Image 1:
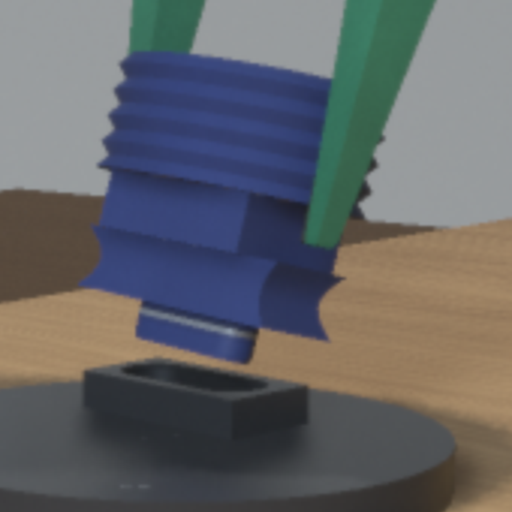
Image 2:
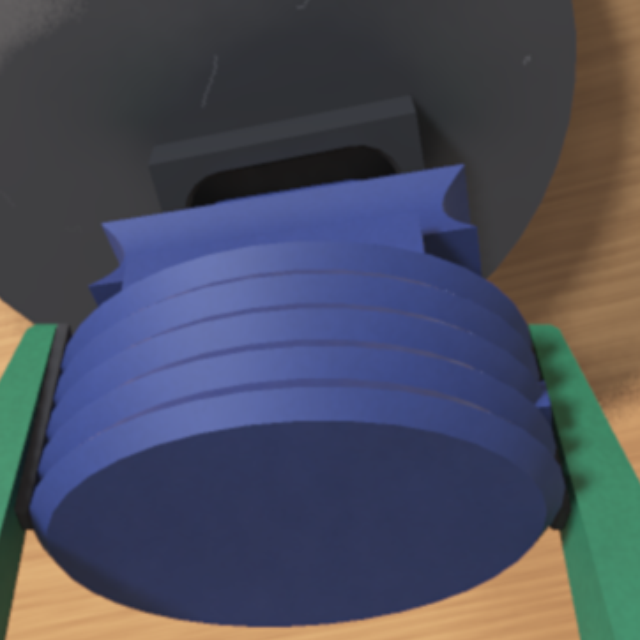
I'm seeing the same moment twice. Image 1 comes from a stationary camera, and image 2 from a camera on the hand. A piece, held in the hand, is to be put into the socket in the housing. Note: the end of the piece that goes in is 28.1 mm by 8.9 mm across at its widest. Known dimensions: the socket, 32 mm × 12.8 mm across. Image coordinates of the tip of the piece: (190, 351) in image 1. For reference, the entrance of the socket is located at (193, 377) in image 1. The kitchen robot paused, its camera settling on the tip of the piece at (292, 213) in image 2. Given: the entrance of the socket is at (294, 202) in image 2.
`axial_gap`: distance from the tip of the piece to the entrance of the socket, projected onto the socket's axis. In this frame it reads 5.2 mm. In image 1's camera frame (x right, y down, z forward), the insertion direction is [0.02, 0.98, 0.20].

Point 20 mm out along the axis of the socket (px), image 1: (194, 274)
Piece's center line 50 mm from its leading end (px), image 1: (250, 93)
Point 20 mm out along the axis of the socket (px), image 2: (294, 266)
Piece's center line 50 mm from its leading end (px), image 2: (292, 509)
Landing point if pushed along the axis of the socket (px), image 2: (292, 198)
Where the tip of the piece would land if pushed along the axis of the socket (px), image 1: (190, 377)
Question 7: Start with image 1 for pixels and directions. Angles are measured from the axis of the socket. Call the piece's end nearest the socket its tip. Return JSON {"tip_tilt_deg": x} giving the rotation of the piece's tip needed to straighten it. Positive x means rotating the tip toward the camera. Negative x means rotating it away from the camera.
{"tip_tilt_deg": -8}
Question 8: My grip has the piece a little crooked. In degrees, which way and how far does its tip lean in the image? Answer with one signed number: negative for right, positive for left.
12°
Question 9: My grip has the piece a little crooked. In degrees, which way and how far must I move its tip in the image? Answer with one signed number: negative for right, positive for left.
-12°
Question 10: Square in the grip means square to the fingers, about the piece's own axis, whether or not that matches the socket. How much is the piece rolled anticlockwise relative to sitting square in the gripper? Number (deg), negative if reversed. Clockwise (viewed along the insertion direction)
+12
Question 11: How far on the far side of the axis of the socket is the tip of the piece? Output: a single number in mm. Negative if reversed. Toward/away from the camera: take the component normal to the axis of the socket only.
-0.6
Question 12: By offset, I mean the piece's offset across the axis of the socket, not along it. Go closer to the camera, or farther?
Farther.
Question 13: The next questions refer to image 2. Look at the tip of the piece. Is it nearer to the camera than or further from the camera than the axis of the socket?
Nearer
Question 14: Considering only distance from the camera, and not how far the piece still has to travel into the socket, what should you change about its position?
Move it farther from the camera
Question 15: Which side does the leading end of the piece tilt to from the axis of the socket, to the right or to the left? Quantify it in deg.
0°
